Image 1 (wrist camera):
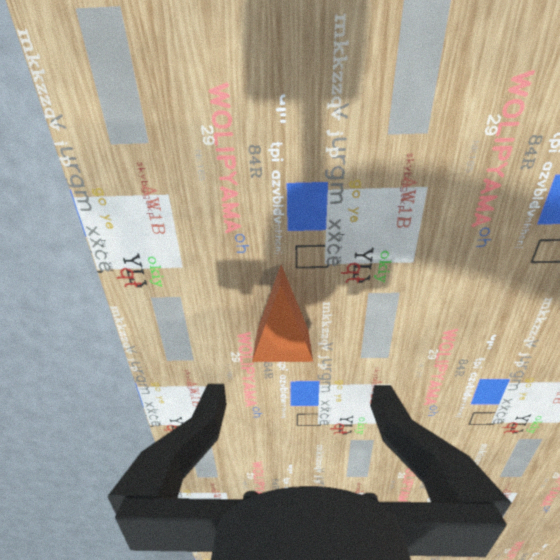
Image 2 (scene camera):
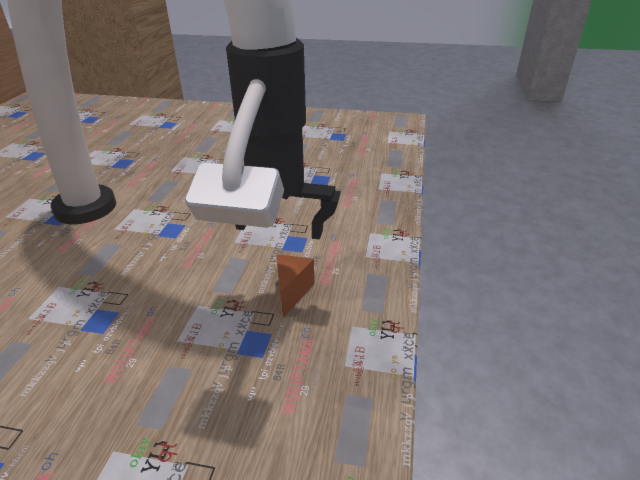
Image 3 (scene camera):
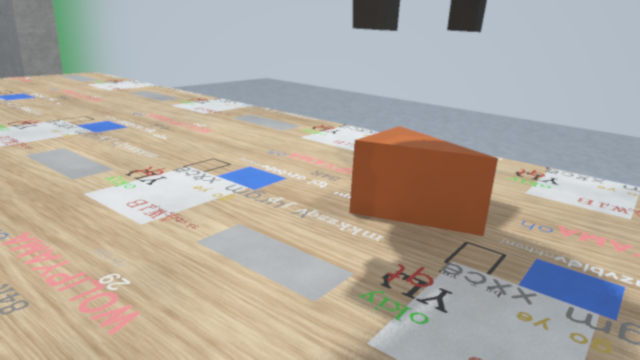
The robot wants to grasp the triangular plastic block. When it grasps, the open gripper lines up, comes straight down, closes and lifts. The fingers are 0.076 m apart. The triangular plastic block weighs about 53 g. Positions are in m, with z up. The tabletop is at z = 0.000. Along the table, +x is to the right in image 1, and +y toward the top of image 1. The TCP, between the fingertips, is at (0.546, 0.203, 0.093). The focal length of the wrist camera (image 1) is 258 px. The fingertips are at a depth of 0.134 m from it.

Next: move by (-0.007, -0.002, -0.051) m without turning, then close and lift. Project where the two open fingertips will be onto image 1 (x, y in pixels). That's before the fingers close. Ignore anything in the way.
(231, 338) and (339, 338)

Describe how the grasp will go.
The fingers miss it, and close on air.

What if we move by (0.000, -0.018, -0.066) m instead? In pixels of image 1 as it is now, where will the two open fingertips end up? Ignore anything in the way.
(245, 343) and (342, 344)

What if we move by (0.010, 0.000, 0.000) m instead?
(244, 394) and (391, 396)

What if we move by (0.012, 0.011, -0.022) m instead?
(253, 350) and (384, 351)

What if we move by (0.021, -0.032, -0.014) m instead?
(267, 414) and (390, 415)

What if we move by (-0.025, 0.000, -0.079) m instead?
(214, 315) and (309, 315)

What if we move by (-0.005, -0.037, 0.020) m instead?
(214, 480) and (364, 482)

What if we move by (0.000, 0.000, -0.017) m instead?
(231, 371) and (362, 372)
